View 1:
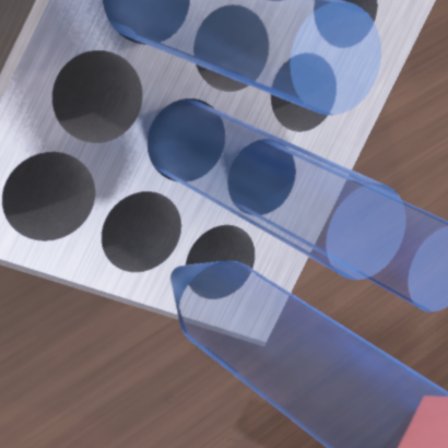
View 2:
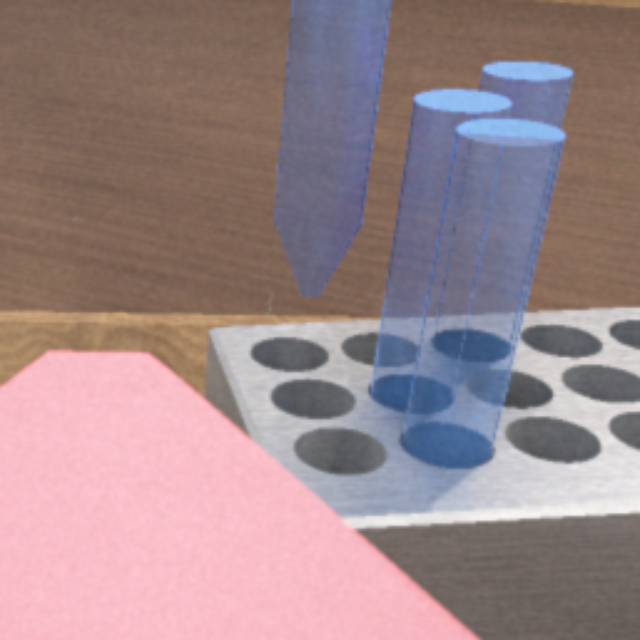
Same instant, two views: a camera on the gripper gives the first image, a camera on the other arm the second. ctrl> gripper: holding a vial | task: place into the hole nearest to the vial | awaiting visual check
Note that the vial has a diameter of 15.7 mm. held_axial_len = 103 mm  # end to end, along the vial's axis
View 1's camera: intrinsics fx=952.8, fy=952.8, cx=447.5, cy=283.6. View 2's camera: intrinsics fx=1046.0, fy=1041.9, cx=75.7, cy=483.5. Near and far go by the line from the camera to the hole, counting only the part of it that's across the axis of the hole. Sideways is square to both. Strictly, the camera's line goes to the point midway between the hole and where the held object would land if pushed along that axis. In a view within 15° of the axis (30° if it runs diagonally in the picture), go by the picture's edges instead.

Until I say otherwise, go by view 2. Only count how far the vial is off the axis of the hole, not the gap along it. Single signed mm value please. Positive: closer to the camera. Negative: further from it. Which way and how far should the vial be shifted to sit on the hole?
2.0
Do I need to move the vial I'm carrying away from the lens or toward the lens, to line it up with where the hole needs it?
I need to move it toward the lens.
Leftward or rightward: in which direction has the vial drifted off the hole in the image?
Leftward
